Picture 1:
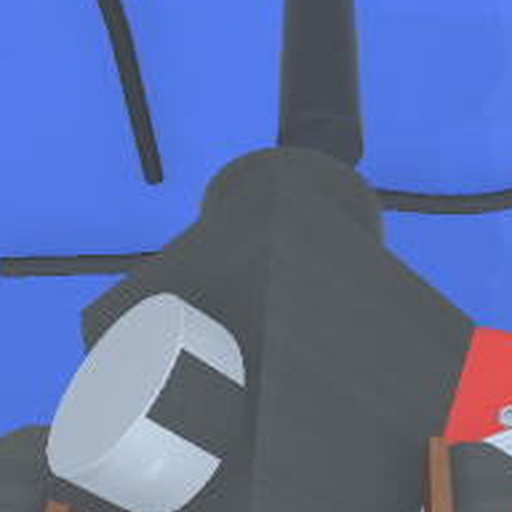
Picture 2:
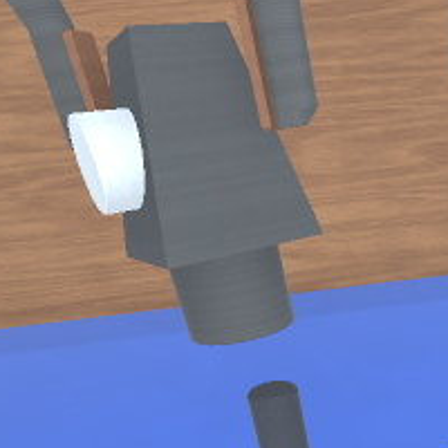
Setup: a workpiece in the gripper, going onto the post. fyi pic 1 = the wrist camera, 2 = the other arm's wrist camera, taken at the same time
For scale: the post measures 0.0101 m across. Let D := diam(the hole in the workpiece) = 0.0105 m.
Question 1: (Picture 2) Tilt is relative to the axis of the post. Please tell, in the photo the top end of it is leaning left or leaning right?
left
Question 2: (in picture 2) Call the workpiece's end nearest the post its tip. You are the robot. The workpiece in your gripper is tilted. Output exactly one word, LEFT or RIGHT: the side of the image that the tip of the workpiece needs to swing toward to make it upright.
LEFT
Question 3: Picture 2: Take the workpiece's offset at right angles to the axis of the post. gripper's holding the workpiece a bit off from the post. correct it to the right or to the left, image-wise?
to the right
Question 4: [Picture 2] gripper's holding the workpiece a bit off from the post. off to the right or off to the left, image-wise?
to the left
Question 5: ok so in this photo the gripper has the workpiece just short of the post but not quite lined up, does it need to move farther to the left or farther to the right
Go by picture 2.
farther to the right
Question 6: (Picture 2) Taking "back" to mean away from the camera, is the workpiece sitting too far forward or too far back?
too far back
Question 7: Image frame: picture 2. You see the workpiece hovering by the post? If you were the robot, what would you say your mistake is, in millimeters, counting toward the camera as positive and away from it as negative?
-0.9 mm
